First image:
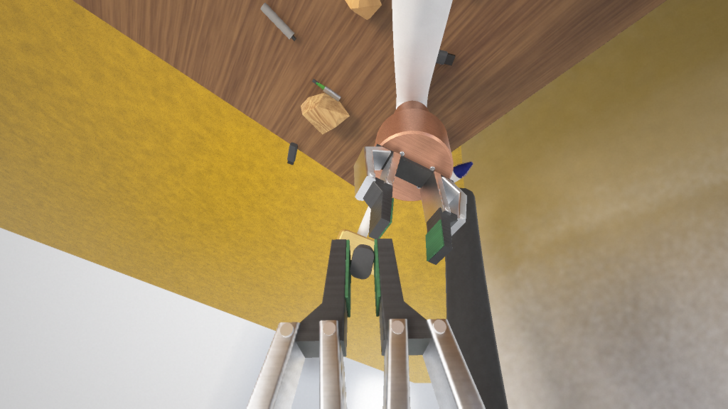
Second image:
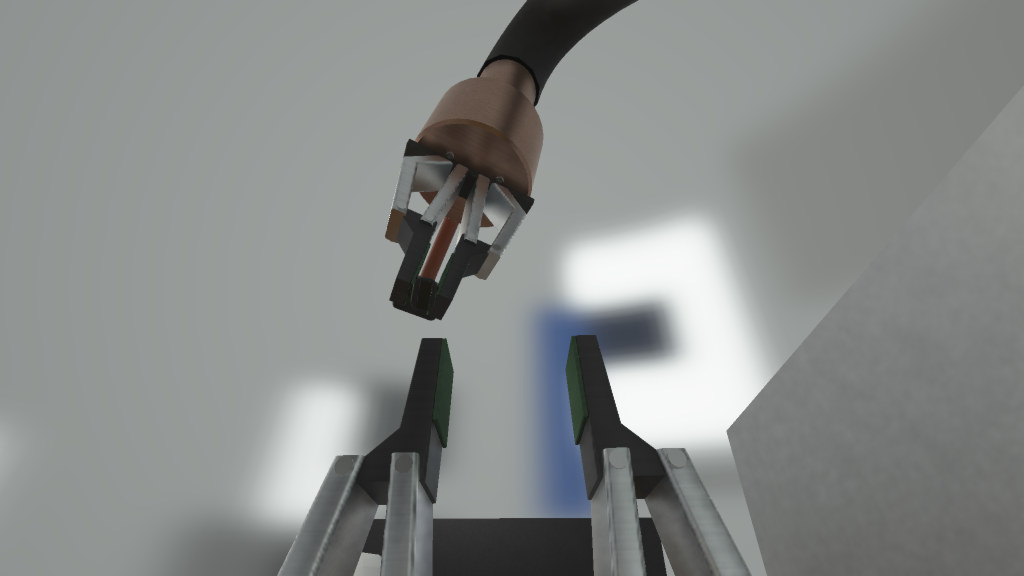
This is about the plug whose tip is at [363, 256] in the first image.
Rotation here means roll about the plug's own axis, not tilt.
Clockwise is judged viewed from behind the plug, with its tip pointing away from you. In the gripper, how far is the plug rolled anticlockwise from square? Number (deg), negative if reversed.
-13
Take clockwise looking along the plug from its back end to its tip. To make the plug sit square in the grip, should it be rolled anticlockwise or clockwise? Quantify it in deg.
13° anticlockwise
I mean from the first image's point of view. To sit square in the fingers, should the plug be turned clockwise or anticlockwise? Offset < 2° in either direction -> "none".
Anticlockwise
